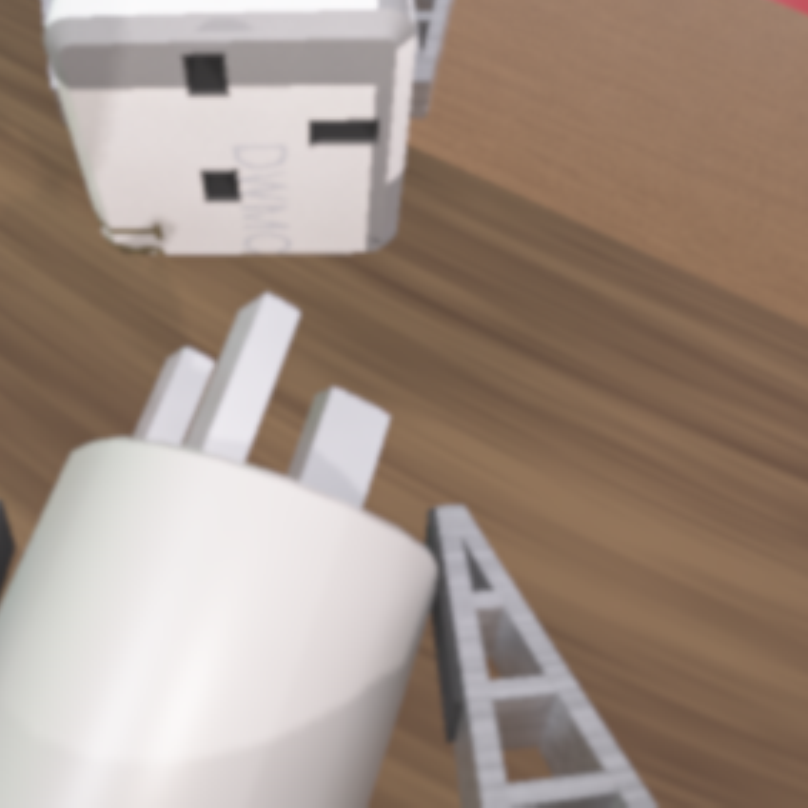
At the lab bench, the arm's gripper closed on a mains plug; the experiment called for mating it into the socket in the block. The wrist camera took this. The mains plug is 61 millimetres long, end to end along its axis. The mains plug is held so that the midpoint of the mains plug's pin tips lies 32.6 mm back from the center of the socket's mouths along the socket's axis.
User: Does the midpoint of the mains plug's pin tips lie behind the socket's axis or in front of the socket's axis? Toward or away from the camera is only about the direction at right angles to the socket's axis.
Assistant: Behind
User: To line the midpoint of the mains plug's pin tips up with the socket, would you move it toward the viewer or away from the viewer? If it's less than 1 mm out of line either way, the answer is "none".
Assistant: Toward
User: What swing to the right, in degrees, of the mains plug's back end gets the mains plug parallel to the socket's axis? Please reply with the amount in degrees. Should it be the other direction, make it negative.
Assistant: 18
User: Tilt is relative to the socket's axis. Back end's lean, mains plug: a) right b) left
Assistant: b
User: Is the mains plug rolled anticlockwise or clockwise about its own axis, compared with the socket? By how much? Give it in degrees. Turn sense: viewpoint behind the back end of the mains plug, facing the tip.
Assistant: 30 degrees clockwise
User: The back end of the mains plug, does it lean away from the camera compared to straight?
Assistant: Yes
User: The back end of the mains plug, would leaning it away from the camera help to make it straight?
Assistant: No
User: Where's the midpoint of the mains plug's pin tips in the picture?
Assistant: (299, 373)
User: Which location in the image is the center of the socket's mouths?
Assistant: (286, 133)
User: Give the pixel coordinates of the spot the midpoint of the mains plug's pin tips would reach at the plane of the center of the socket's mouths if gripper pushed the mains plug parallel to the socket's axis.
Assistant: (299, 152)
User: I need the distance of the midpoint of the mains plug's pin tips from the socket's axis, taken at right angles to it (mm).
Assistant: 4.2
